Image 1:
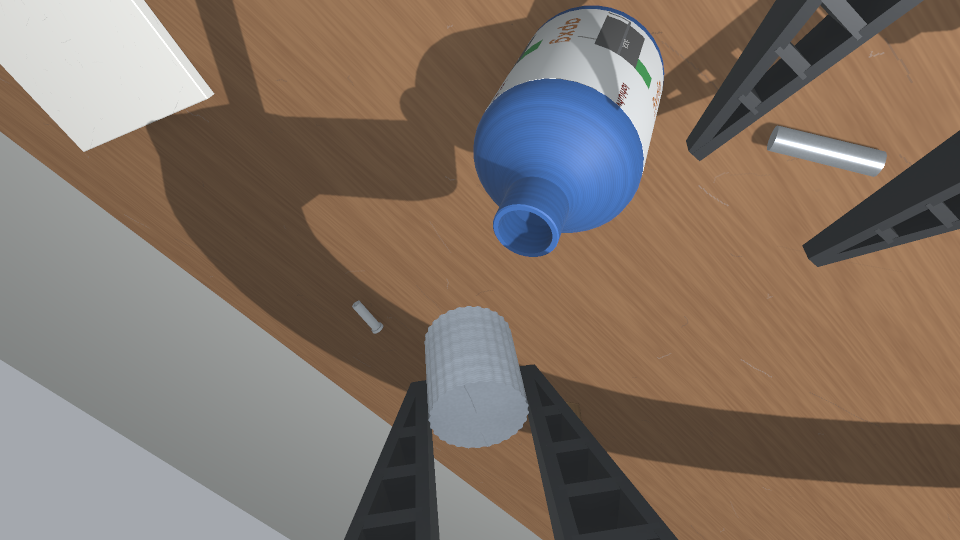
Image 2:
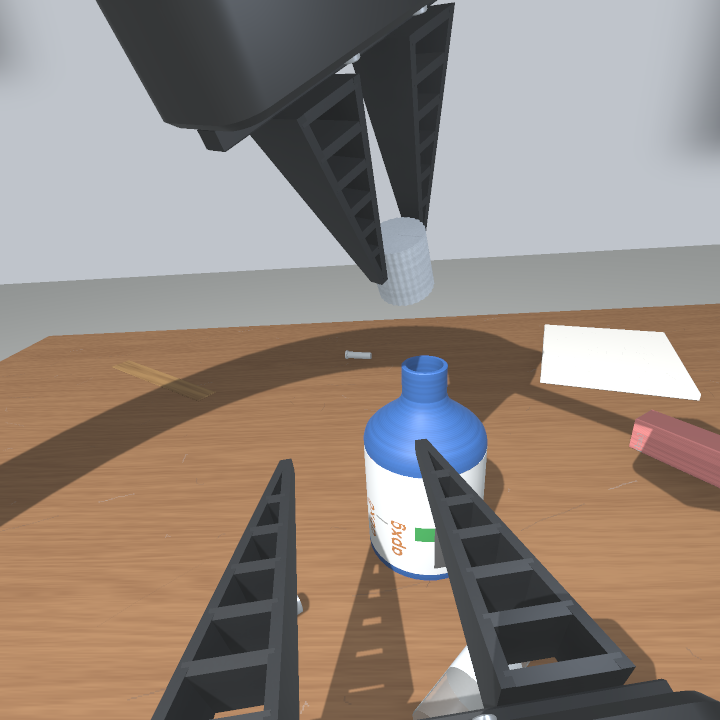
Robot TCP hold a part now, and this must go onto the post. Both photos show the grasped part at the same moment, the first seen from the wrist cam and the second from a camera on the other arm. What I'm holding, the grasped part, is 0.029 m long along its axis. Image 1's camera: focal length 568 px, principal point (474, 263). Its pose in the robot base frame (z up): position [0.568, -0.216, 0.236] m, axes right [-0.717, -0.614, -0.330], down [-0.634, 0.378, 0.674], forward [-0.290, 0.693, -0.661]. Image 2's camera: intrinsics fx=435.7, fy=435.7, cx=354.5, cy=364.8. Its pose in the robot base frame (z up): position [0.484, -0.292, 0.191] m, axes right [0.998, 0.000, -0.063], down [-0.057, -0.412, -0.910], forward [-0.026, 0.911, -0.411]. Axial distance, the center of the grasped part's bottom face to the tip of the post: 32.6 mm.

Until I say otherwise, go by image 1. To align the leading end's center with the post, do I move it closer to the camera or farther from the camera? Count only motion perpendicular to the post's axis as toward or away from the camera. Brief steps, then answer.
Image 1: leading end at (468, 339), post at (524, 232)
Image 2: leading end at (406, 286), post at (424, 364)
Let g be the gap along the axis, d the offset away from image 1's camera, and s the offset to the right in image 1
s ≈ -2.9 mm
In image 1 it looks 36.2 mm out along the axis: 0.69 g + 0.72 d + 0.01 s = 36.2
In image 2 it looks 36.8 mm out along the axis: 0.91 g + 0.34 d - 0.24 s = 36.8
Solving: g = 32.5 mm, d = 19.2 mm
Answer: Closer
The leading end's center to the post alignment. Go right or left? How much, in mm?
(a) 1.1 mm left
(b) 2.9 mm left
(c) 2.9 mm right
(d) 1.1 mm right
c
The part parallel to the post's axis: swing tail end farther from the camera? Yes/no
Yes
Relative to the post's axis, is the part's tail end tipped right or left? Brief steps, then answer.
Leading end at (468, 339)
20 mm back along its center line: (475, 389)
If it were straight, that would be at (443, 394)
The difference has a component of 26.7 px right
At about 3.64 px/mm, that's 26.7 / 3.64 = 7.3 mm
Its tail end leans asin(7.3 / 20) = 21° that way, so its leading end points left
Answer: Right
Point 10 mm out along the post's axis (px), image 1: (515, 253)
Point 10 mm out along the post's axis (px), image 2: (424, 344)
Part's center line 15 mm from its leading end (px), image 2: (400, 261)
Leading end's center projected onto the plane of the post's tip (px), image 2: (407, 350)
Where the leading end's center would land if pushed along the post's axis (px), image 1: (500, 266)
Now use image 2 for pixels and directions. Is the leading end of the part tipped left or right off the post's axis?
Right
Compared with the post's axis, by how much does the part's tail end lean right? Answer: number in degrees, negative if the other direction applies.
-9
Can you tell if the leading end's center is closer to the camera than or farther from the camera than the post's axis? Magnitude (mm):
17.4 mm farther
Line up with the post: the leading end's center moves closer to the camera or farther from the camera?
Closer
